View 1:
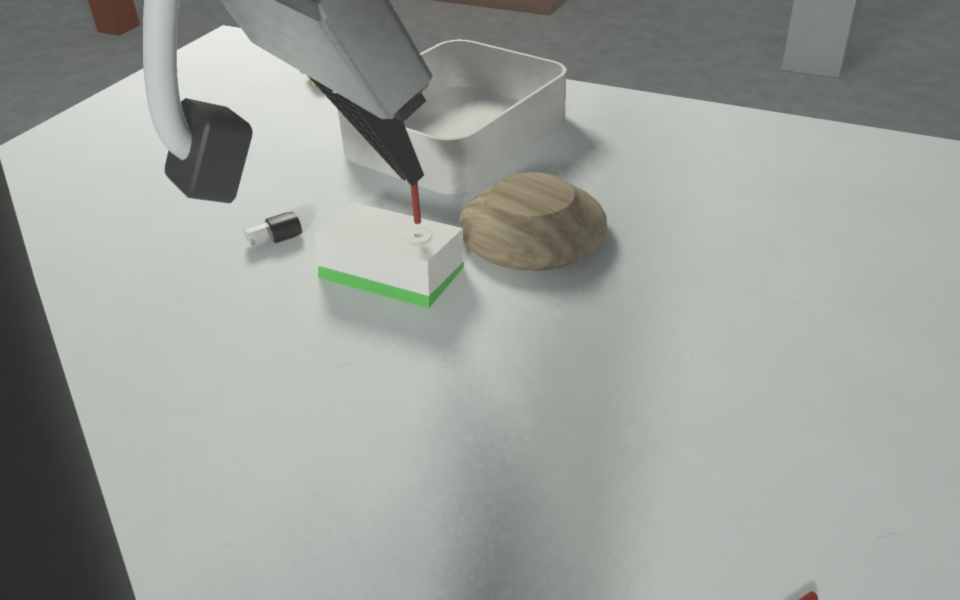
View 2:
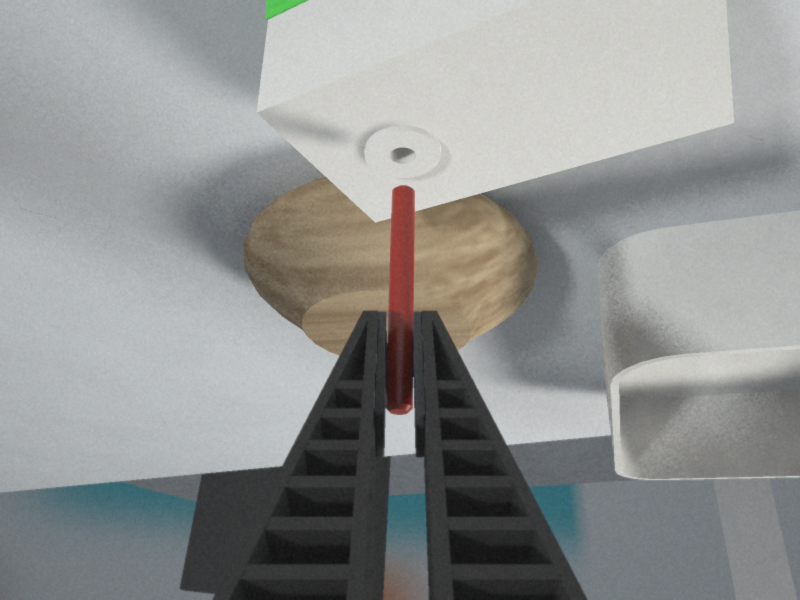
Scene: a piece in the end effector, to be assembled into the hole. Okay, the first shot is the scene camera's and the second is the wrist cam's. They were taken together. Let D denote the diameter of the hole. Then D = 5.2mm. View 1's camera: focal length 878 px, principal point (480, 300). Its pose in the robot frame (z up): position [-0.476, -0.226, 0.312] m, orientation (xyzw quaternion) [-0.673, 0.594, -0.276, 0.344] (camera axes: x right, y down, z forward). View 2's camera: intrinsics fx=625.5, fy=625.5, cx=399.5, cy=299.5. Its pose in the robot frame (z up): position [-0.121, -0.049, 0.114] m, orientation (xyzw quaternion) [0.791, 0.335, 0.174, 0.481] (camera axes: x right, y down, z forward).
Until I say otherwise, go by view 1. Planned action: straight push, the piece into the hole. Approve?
No. Swing the piece's back end 2.6 degrees right and 2.5 degrees farther from the camera, pivoting on its tip. Then push it straight in.

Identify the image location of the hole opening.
(418, 235)

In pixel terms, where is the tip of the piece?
(417, 223)

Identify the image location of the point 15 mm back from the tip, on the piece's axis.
(415, 200)

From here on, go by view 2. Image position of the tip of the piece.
(403, 189)

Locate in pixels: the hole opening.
(402, 155)

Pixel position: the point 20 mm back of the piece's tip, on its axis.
(401, 281)

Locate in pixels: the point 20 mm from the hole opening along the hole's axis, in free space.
(402, 245)

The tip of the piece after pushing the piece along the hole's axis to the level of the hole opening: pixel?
(403, 155)

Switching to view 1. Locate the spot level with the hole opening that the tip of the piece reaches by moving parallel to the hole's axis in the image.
(418, 235)
